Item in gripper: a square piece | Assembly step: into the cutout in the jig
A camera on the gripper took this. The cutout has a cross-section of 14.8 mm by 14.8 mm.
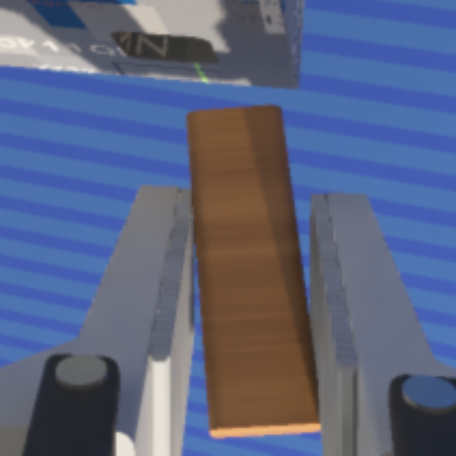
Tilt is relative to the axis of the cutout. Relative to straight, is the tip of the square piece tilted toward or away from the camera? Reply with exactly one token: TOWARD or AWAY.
AWAY
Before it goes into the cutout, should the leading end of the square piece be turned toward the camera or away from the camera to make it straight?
toward
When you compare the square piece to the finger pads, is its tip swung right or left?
Left
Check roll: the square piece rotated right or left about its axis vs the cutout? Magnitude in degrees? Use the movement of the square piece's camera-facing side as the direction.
Right, 5.3 deg
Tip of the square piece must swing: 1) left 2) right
2
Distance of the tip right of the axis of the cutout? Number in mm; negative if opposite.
11.1
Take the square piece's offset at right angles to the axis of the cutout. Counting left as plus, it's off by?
-11.1 mm
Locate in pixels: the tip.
x=234, y=123
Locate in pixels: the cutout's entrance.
x=165, y=48
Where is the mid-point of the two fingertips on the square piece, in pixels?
x=251, y=260
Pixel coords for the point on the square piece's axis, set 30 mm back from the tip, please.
x=257, y=351
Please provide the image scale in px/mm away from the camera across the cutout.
1.7
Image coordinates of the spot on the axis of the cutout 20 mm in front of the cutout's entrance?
x=149, y=187
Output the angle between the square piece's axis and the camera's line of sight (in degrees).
70.8 deg
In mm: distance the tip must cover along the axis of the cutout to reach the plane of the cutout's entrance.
9.3 mm
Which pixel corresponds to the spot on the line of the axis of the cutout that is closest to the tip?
x=158, y=111
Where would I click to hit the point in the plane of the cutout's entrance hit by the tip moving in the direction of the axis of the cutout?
x=239, y=61
